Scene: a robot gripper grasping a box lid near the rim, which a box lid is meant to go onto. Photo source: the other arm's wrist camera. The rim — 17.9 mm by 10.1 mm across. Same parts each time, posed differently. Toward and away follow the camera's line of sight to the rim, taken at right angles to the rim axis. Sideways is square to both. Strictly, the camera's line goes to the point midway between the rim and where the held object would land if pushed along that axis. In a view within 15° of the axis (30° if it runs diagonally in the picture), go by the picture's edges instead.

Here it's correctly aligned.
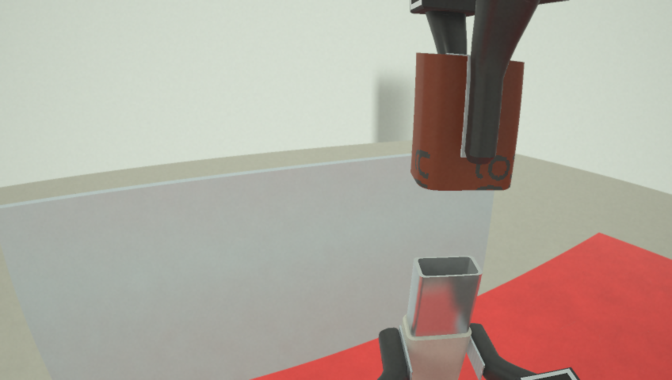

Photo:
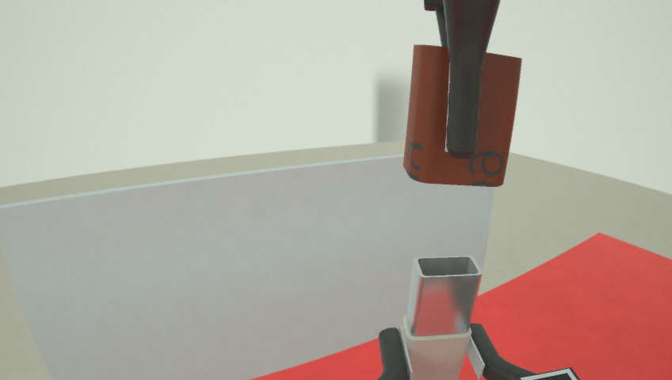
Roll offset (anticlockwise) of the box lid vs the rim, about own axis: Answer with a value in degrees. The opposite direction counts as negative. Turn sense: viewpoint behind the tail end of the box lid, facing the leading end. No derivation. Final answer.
0
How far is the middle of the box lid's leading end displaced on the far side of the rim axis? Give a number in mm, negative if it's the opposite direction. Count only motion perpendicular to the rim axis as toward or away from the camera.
-0.8
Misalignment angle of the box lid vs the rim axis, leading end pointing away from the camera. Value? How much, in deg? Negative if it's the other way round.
-1
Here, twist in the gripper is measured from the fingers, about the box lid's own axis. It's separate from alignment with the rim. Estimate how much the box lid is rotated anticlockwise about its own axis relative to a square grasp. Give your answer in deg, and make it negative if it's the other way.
+13
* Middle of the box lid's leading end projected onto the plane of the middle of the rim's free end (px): x=440, y=266
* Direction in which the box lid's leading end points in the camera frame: [-0.05, 0.93, 0.36]

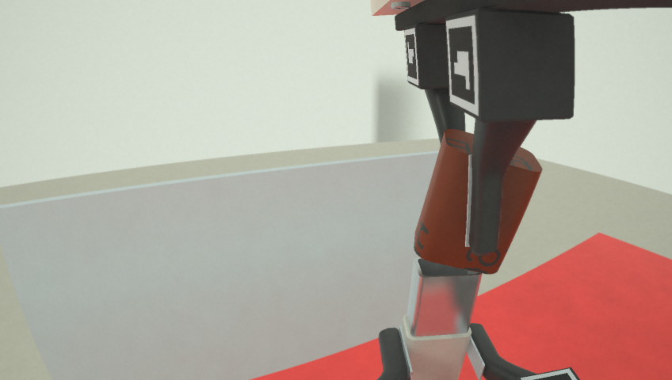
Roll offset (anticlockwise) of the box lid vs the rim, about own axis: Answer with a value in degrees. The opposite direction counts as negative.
-12
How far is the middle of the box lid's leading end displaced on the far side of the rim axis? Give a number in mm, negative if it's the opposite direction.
+0.6
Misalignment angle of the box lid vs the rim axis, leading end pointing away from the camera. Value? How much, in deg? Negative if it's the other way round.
+5
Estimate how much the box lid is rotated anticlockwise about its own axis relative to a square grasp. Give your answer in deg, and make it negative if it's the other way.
-12
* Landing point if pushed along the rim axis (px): x=453, y=265
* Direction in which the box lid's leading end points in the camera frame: [-0.15, 0.86, 0.48]

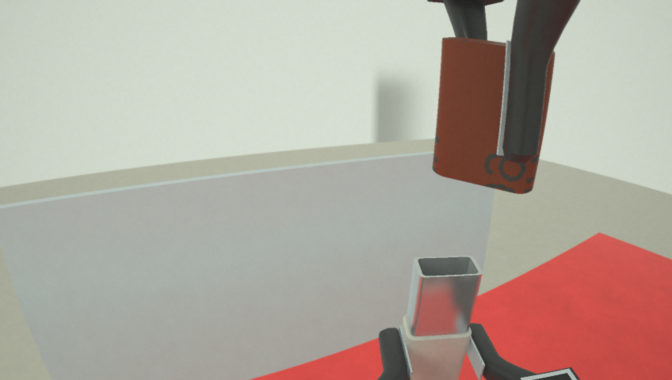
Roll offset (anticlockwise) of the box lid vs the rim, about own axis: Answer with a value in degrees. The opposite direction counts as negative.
-31
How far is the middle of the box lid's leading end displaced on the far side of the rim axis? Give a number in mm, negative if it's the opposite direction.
-3.3
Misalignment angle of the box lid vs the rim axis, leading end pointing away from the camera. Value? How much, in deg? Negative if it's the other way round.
+5
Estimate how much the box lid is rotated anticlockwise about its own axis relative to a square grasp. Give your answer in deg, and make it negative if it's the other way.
-31
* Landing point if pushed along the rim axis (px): x=467, y=275
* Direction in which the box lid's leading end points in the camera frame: [0.00, 0.90, 0.44]

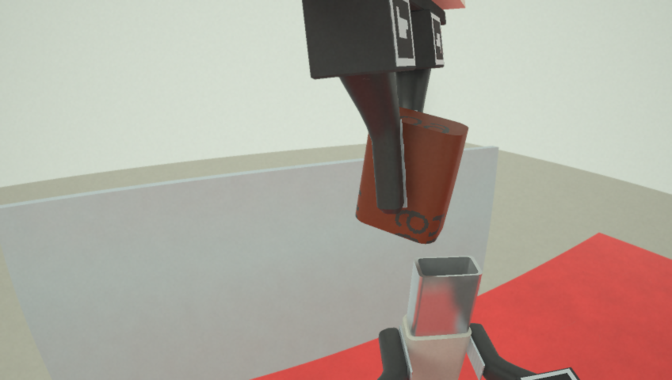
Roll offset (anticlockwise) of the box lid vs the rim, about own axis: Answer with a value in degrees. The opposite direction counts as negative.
-28
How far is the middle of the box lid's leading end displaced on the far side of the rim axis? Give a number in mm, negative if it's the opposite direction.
+6.8
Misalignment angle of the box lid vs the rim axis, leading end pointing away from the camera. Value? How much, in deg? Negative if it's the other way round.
+2
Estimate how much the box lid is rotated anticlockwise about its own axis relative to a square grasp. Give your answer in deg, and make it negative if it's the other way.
-4
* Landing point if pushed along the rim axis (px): x=397, y=248
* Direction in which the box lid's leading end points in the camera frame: [-0.12, 0.90, 0.43]

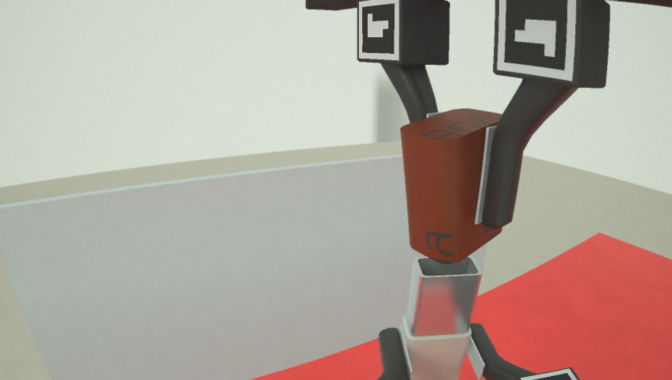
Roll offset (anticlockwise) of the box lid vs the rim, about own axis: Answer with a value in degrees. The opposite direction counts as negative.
+33
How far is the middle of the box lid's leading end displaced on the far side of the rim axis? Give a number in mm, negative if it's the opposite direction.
-2.5
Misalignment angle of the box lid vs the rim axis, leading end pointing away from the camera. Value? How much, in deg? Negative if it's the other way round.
+6
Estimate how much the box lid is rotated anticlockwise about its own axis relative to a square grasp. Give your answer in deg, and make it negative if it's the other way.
0
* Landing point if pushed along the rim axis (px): x=451, y=271
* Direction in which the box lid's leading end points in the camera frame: [0.15, 0.90, 0.40]

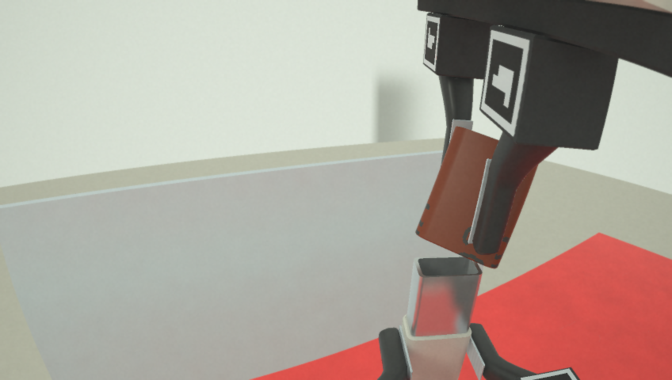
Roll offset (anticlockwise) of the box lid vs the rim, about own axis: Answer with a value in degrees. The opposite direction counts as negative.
-31
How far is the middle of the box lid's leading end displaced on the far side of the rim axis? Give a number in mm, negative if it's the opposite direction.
+0.7
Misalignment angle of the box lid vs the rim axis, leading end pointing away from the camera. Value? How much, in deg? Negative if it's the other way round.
-20
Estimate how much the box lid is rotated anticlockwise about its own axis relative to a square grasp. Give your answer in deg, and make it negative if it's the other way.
-35
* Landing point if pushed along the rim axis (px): x=454, y=265
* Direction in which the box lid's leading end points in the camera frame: [-0.34, 0.93, 0.13]

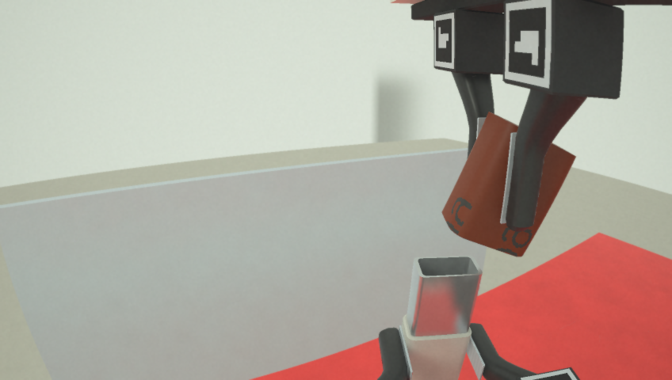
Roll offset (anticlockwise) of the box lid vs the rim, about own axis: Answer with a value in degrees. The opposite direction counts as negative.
-2
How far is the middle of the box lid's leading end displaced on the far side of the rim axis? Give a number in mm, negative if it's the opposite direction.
+3.7
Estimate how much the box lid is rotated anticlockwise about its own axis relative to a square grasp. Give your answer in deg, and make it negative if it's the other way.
-7
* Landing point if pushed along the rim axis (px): x=476, y=263
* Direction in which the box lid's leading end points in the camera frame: [-0.34, 0.87, 0.35]
